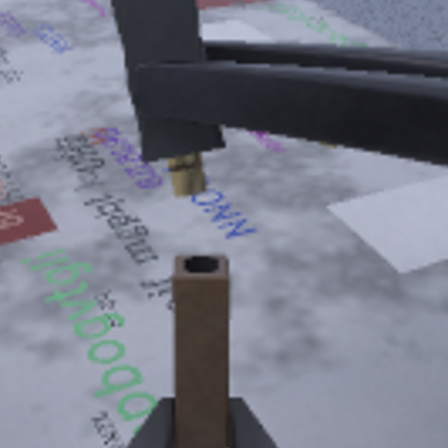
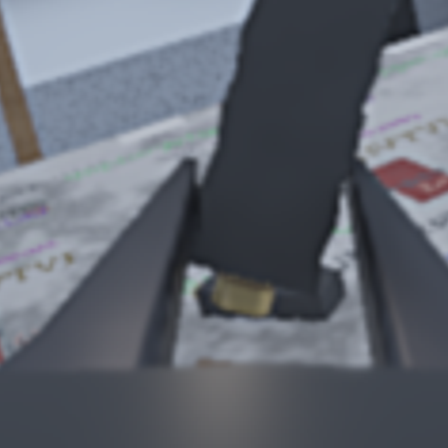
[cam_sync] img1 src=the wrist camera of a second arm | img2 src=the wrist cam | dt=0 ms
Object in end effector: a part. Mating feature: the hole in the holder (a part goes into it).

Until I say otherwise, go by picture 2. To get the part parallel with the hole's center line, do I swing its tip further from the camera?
Yes
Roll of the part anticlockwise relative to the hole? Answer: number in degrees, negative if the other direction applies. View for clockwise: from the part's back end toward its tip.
3
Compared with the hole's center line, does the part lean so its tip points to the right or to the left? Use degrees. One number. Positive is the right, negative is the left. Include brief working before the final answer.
Tip at x=239, y=306
30 mm back along its center line: x=297, y=91
If it were straight, that would be at x=256, y=92
The difference has a component of 41.5 px to the right
At about 7.84 px/mm, that's 41.5 / 7.84 = 5.3 mm
Its back end leans asin(5.3 / 30) = 10° that way, so its tip points to the left
Answer: -10
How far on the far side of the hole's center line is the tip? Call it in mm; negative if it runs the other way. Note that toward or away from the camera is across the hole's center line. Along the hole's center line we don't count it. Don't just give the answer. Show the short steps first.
Picture 2: tip at x=239, y=306, hole at x=232, y=374
Picture 1: tip at x=191, y=194, hole at x=201, y=264
Let g be the gap along the axis, d the offset away from picture 2's camera, and s the offset to the right in picture 2
s ≈ 0.2 mm
In picture 2 it looks 9.2 mm out along the axis: 0.84 g + 0.54 d = 9.2
In picture 1 it looks -1.3 mm across the axis (right is positive): -1.0 d - 0.04 s = -1.3
Solving: g = 10.1 mm, d = 1.3 mm
Answer: 1.3
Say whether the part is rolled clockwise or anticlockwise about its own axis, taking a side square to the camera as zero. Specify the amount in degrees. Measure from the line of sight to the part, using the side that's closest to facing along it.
Can't tell exactly from this view: probably between 1 degree anticlockwise and 31 degrees anticlockwise. A closer look or another angle would help.
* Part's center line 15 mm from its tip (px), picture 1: x=170, y=87
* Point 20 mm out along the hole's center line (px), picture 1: x=200, y=123
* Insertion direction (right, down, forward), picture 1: [0.01, 0.93, 0.38]
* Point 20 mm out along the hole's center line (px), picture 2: x=243, y=244
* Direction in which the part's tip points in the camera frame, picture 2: [-0.25, 0.97, 0.08]
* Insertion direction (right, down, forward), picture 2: [-0.07, 0.97, 0.25]
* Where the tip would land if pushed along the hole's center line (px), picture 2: x=234, y=369
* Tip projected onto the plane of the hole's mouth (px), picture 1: x=191, y=264
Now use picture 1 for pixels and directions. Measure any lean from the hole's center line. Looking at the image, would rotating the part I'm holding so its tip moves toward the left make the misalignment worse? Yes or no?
No
